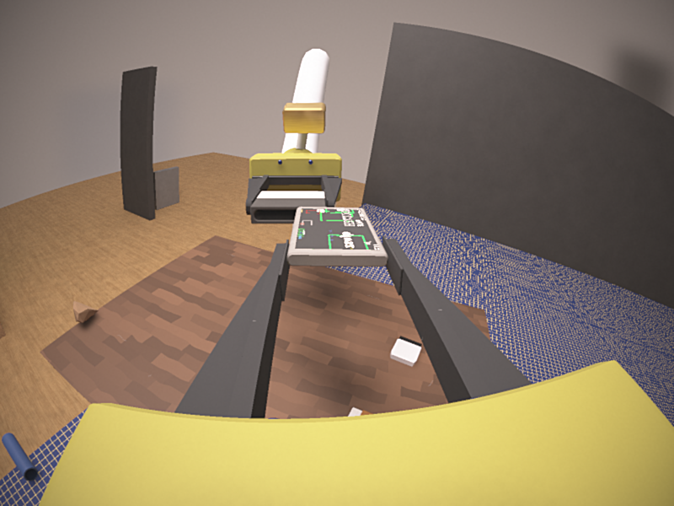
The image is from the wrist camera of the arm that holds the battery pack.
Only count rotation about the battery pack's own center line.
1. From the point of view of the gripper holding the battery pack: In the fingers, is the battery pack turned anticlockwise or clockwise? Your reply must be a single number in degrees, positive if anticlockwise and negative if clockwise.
-4
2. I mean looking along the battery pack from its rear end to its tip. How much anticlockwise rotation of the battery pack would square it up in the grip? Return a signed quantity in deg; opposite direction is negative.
+4
